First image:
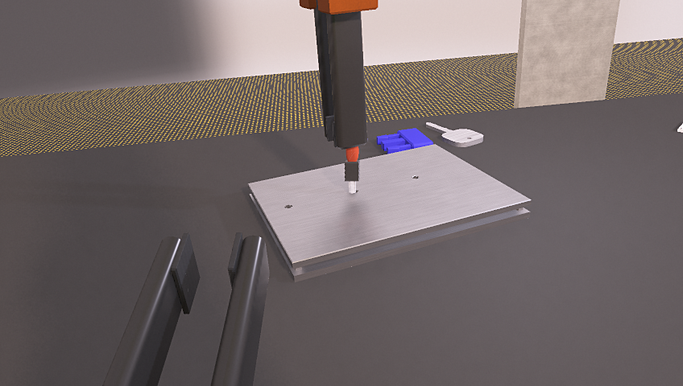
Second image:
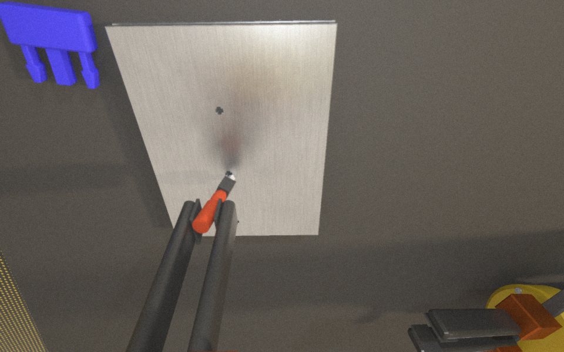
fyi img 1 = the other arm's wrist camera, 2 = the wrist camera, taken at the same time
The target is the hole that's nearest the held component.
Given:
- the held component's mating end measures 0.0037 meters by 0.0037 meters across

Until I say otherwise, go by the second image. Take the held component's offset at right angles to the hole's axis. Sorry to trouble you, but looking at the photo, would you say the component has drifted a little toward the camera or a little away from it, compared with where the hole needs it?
away
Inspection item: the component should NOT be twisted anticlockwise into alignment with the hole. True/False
False
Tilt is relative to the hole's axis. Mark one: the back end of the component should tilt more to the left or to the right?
right
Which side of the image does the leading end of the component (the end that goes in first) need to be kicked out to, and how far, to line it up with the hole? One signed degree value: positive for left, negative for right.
11°
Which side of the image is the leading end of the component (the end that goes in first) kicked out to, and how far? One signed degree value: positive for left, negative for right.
-11°
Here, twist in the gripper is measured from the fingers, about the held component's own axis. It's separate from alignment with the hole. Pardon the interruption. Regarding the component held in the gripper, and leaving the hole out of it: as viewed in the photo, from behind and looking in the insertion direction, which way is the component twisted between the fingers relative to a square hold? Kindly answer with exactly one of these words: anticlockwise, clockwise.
clockwise
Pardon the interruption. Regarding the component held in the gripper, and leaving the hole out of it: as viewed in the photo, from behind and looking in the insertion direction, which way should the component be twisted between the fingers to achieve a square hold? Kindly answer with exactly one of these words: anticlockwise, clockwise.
anticlockwise
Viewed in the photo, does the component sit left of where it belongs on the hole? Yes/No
No
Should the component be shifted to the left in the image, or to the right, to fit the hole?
It should be shifted to the left.
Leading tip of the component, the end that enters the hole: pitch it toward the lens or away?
Toward the lens
